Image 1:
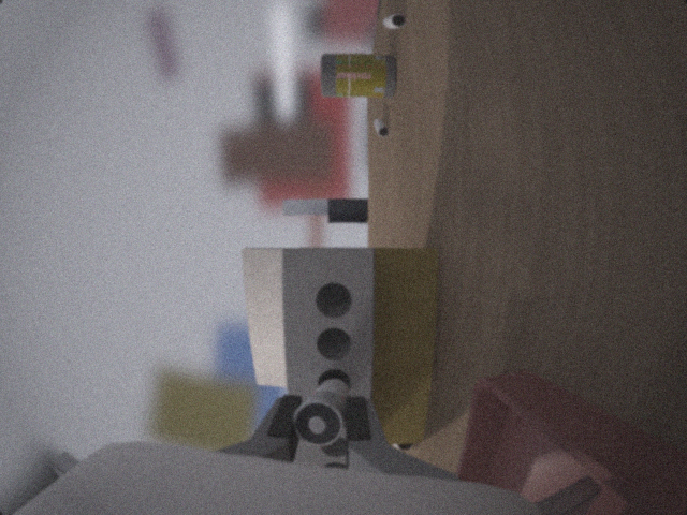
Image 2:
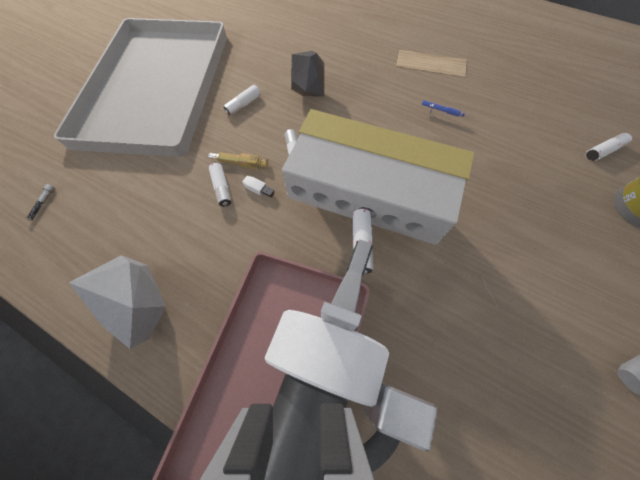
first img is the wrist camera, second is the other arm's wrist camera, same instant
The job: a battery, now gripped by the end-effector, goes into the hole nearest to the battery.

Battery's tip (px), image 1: (334, 393)
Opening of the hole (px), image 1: (334, 383)
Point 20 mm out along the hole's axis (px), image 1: (332, 405)
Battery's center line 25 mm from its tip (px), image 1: (327, 405)
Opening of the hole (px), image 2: (367, 212)
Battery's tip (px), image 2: (361, 213)
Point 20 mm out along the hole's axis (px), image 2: (359, 233)
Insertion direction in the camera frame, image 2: [0.35, -0.86, 0.37]
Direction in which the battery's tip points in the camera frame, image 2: [0.03, -0.89, 0.45]
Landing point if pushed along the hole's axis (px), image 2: (362, 211)
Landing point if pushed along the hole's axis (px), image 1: (334, 391)
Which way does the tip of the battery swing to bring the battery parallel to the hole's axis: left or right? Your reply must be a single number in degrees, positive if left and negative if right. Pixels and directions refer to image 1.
+4.5
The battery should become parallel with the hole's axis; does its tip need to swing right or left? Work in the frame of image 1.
Left
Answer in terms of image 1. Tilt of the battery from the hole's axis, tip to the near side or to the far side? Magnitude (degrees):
18.4° to the far side
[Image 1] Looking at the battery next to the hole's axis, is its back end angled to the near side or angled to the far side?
Near side
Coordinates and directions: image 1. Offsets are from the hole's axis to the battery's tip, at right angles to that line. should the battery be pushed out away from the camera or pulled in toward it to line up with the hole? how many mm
pulled in toward the camera, 4 mm
